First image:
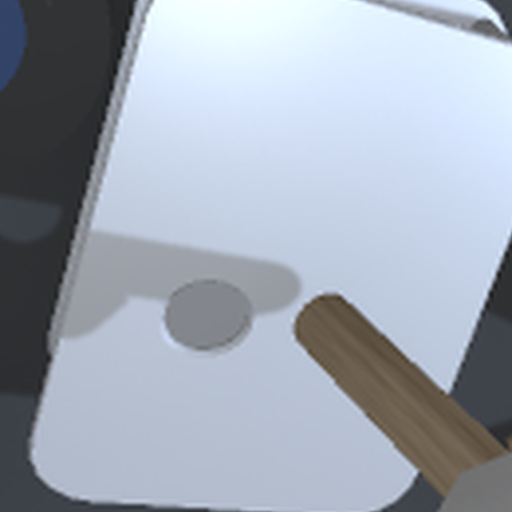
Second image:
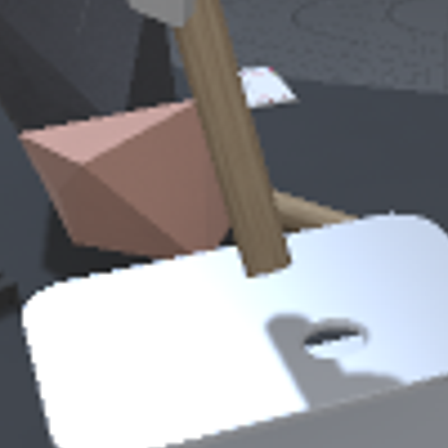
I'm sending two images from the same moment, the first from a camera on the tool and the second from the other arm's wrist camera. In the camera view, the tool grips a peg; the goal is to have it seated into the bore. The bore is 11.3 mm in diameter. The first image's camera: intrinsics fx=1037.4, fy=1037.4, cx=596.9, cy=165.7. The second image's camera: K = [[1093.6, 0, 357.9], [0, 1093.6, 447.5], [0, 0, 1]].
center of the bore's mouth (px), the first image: (206, 319)
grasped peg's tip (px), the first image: (323, 321)
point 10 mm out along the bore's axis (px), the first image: (209, 358)
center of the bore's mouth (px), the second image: (334, 337)
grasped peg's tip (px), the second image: (268, 268)
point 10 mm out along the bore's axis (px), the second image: (331, 288)
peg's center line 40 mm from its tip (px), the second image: (202, 37)
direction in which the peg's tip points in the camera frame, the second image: [0.24, 0.89, 0.39]
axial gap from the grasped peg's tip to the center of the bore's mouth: 8.4 mm
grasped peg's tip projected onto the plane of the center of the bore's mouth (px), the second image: (273, 308)
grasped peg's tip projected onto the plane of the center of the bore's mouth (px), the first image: (315, 291)

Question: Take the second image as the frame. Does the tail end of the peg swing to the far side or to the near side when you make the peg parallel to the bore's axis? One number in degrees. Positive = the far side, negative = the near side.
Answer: -17

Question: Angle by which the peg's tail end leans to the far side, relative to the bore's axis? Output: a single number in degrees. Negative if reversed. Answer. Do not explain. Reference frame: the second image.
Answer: 17

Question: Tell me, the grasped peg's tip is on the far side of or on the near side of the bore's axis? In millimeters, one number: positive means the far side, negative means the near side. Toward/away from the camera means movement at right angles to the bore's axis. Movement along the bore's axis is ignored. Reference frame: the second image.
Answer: 11.2

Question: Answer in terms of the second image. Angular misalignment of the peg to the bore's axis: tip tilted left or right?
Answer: right

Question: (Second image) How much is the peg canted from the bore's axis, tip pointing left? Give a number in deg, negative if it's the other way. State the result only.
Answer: -10
